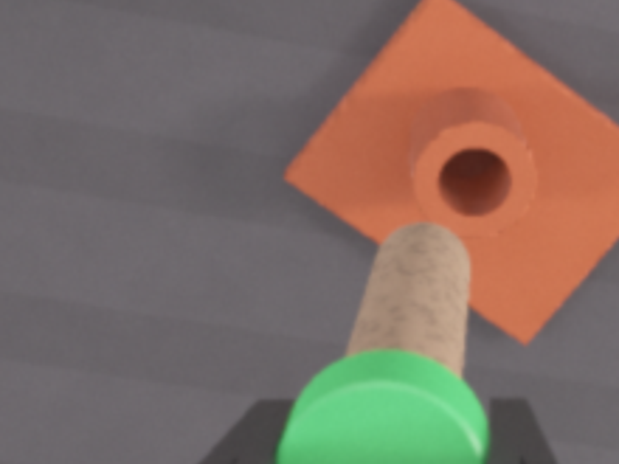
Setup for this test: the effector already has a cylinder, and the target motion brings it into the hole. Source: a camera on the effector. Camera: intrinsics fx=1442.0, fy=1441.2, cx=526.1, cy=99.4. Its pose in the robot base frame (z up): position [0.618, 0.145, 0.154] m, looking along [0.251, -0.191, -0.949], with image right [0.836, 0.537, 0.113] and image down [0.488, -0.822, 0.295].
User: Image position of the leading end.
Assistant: (422, 268)

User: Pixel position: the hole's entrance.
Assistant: (474, 182)

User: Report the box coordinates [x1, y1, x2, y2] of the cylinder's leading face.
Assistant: [375, 222, 470, 313]

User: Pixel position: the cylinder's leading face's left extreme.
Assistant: (375, 275)

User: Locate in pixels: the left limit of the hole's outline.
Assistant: (438, 188)

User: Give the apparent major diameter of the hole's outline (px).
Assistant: 75 px

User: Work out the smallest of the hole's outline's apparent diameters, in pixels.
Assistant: 69 px

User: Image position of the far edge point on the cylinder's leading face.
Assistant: (430, 313)

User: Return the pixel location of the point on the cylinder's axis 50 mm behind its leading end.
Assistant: (397, 395)

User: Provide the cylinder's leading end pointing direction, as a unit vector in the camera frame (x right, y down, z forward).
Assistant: [-0.01, -0.18, 0.98]

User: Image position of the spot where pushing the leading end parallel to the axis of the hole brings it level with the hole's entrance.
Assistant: (407, 132)

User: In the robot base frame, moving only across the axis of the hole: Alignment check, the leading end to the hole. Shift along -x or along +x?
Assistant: +x

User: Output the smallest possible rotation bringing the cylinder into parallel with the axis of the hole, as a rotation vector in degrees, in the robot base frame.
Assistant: [3, 9, 0]

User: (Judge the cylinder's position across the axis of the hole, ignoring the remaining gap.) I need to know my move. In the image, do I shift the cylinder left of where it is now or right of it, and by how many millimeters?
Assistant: Right of it, 11 mm

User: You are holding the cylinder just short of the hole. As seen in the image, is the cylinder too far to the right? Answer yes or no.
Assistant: No

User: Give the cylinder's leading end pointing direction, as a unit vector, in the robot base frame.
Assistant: [0.15, -0.05, -0.99]

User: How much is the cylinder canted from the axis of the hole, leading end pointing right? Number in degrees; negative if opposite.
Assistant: 5

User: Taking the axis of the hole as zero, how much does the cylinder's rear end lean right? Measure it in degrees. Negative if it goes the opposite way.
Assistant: -5

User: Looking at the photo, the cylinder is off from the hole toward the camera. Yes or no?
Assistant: Yes

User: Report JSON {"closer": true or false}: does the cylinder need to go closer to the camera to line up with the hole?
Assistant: {"closer": false}

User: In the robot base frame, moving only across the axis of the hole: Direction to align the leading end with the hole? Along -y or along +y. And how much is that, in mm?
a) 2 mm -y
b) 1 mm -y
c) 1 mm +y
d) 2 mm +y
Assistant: a

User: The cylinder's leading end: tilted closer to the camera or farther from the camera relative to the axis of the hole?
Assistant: Farther

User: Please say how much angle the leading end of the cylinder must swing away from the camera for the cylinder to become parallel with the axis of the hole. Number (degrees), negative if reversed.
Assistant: -8
